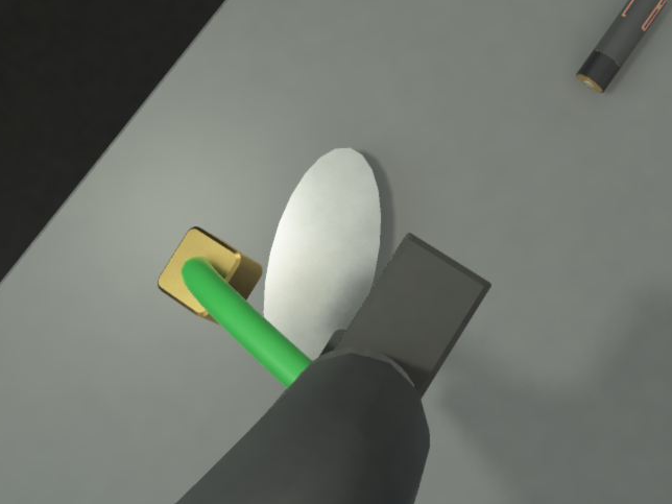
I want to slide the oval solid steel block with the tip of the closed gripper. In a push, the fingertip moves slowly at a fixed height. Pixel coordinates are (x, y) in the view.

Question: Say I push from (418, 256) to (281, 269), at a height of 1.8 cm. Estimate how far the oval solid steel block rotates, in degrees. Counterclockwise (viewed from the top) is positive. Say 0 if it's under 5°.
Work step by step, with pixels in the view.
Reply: In the view, it goes mostly left.
The center of mass is at (323, 264).
The push's line passes through the center of mass.
Pushing left, through the center of mass, slides it with almost no turn.
Answer: 0
